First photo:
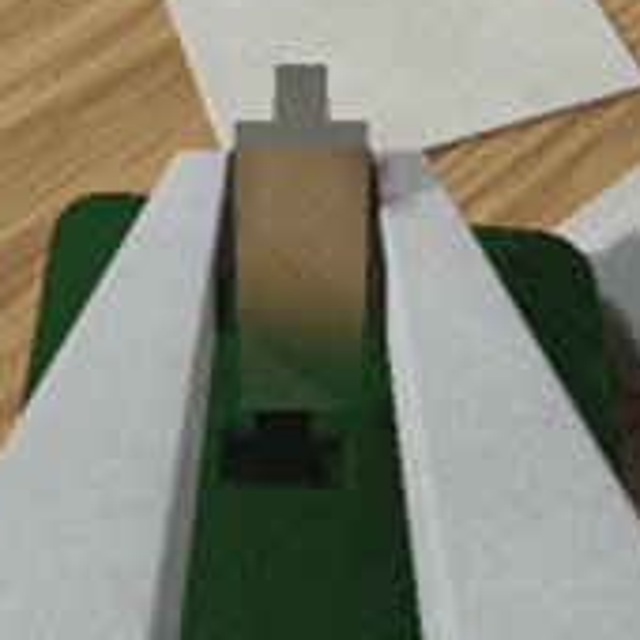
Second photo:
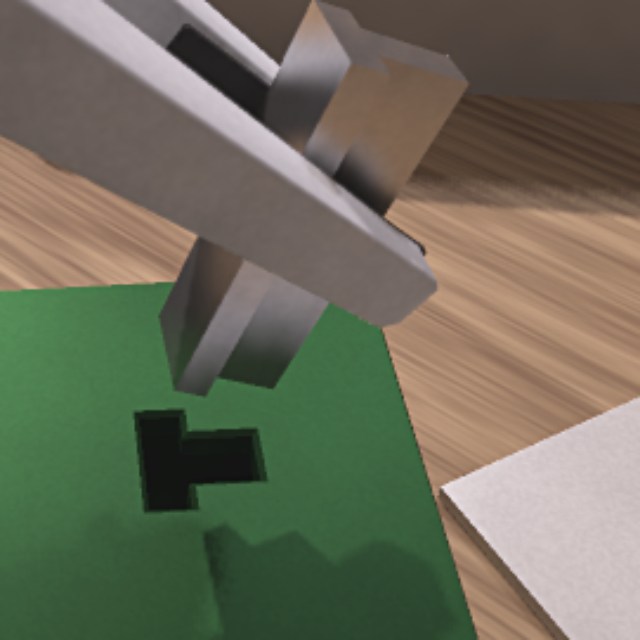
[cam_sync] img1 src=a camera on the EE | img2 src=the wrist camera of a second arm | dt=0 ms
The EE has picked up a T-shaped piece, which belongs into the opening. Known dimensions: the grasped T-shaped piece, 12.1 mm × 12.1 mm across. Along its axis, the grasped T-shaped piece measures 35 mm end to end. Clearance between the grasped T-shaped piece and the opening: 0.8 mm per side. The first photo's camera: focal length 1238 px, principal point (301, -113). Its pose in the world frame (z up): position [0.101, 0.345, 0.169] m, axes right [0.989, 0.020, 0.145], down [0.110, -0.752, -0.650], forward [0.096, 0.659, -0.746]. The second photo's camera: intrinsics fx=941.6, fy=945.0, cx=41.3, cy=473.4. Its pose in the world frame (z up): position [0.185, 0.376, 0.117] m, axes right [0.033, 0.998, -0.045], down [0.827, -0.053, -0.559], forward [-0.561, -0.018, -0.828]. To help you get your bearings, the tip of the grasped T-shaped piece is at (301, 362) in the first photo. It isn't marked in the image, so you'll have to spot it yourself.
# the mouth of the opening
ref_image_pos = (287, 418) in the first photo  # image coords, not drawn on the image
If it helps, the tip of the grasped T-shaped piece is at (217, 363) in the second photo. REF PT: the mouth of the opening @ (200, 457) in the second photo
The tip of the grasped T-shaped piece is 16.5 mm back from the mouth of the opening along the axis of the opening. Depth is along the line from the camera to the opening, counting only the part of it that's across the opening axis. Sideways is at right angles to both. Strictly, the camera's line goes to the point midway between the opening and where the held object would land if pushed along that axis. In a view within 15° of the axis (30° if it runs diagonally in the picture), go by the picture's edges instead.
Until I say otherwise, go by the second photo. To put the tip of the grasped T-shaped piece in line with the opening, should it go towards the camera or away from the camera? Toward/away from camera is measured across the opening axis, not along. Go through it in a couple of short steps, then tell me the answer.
The second photo: lower end at (217, 363), opening at (200, 457)
The first photo: lower end at (301, 362), opening at (287, 418)
Let g be the gap along the axis, d the offset away from the second photo's camera, and s the offset to the right in the second photo
s ≈ 0.2 mm
In the second photo it looks 10.3 mm out along the axis: 0.58 g + 0.81 d = 10.3
In the first photo it looks -0.9 mm across the axis (right is positive): -0.99 d - 0.11 s = -0.9
Solving: g = 16.5 mm, d = 0.9 mm
=> Towards

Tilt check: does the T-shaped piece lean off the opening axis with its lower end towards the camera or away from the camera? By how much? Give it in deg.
14° towards

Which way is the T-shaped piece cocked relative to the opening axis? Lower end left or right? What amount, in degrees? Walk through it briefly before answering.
Lower end at (217, 363)
30 mm back along its center line: (365, 103)
If it were straight, that would be at (258, 120)
The difference has a component of 106.9 px right
At about 12.27 px/mm, that's 106.9 / 12.27 = 8.7 mm
Its tail end leans asin(8.7 / 30) = 17° that way, so its lower end points left
=> 17° left

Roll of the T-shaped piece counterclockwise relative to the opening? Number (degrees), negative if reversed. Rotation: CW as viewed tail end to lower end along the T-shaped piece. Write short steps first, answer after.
Across its lower end, its midline runs from (166, 351) to (268, 373)
Matched to the opening, that would run from (166, 351) to (268, 373)
So it's rolled about 0°
=> 0

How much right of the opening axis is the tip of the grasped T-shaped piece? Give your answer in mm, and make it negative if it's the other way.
0.2
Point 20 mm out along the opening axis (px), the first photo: (313, 354)
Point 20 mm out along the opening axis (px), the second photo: (218, 346)
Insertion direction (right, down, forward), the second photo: [0.04, 0.56, 0.83]
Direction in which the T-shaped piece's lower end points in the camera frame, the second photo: [-0.29, 0.66, 0.70]
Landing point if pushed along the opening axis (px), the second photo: (203, 451)
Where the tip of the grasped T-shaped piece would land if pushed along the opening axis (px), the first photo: (280, 414)
